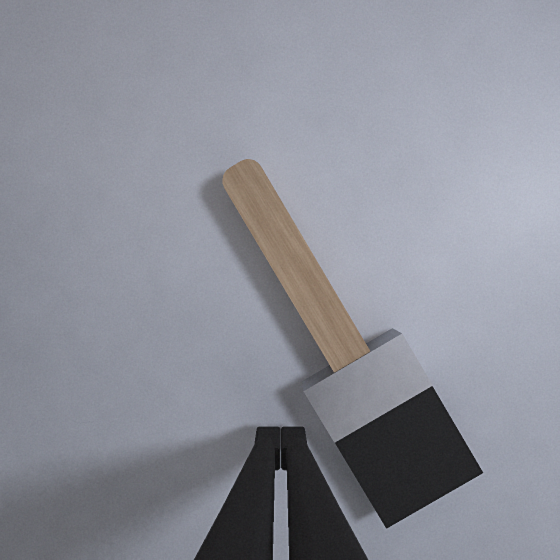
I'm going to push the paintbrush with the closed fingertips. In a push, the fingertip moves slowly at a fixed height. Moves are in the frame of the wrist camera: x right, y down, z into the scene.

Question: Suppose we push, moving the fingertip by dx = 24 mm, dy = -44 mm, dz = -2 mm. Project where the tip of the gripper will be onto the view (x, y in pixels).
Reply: (334, 338)

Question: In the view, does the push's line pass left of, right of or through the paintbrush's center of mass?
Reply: Left of it

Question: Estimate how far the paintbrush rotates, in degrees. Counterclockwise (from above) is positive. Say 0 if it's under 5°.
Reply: -18
